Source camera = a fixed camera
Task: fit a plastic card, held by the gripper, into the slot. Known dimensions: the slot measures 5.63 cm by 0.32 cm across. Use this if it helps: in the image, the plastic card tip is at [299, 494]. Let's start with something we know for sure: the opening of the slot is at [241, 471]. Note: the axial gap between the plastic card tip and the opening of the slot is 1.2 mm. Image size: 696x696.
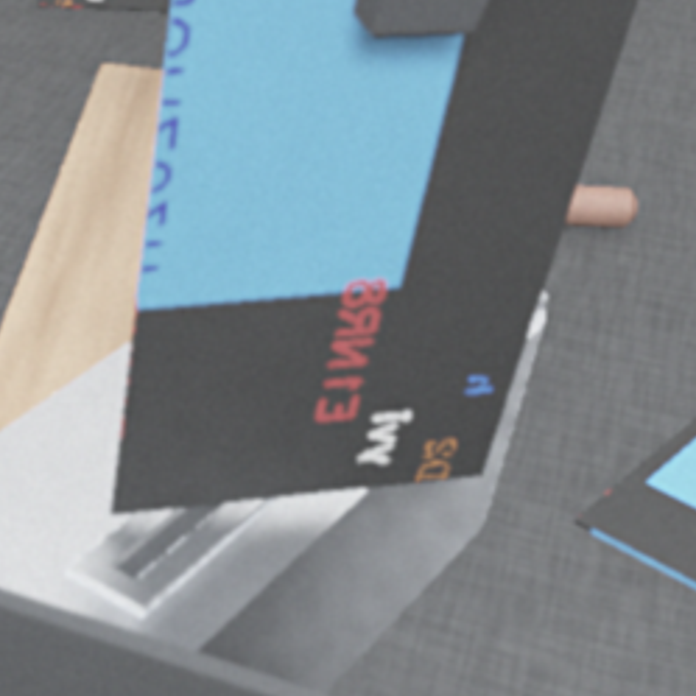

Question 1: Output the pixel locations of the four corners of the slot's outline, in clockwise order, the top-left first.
[114, 565], [332, 383], [351, 391], [134, 575]
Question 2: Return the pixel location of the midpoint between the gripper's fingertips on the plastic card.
[398, 18]
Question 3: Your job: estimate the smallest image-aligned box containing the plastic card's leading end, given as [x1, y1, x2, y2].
[119, 474, 473, 516]
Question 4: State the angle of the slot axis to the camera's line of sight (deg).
53.0
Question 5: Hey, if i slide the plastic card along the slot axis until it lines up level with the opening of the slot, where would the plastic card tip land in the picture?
[298, 501]
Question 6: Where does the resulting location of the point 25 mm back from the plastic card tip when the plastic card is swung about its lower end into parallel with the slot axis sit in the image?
[330, 342]
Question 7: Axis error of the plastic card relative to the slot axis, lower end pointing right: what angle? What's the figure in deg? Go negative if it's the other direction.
-1.1
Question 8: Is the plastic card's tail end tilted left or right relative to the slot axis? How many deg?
1.1 deg right
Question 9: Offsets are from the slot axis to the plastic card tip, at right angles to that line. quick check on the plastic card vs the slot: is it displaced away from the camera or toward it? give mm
toward the camera, 4.4 mm
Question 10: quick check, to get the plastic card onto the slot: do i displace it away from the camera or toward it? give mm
away from the camera, 4.4 mm
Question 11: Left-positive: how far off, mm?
-8.4 mm
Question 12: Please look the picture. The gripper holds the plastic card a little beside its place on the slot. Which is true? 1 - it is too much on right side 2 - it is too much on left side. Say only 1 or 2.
1
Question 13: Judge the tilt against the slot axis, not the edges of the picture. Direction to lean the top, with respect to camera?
Away from the camera.
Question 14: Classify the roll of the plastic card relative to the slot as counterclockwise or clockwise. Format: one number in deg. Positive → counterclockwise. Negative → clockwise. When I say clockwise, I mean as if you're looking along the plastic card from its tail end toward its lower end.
-38.6
